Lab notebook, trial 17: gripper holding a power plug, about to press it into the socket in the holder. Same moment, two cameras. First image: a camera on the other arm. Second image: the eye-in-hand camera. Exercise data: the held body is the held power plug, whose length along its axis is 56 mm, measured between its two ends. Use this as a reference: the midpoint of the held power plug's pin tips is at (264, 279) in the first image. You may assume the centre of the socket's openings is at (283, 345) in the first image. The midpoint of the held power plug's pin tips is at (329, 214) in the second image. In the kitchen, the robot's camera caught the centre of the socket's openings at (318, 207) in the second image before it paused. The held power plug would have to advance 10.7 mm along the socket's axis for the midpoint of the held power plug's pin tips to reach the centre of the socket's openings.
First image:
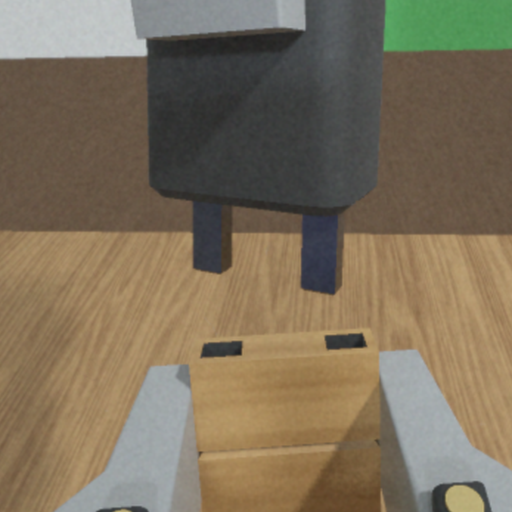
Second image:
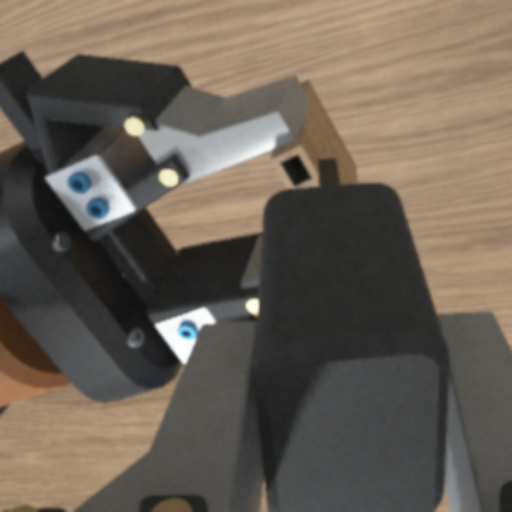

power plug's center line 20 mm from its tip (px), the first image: (266, 171)
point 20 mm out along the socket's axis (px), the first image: (278, 238)
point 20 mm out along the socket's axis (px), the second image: (316, 258)
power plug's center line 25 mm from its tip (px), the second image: (338, 293)
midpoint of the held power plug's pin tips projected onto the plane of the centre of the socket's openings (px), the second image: (329, 189)
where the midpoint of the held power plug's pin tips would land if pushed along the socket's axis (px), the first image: (267, 333)
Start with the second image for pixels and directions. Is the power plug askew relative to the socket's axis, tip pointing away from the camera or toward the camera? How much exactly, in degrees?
2° toward
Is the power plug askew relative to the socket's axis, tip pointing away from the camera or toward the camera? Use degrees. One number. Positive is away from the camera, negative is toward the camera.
-2
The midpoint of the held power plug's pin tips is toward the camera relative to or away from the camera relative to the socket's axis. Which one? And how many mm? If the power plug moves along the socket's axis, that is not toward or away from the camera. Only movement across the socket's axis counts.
4.8 mm toward
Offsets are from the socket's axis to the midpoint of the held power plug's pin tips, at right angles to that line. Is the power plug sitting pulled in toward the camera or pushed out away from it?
Pulled in toward the camera, 4.8 mm.
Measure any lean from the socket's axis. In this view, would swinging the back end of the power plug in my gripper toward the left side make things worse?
No
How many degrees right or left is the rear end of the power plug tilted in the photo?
4° right.
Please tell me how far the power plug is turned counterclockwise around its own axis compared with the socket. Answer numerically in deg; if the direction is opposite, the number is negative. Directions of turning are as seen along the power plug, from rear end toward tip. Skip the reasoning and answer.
-25
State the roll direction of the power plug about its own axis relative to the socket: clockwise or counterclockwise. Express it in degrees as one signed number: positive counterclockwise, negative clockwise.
-25
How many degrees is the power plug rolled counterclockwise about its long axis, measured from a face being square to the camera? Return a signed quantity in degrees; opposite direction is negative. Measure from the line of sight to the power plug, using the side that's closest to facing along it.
-3
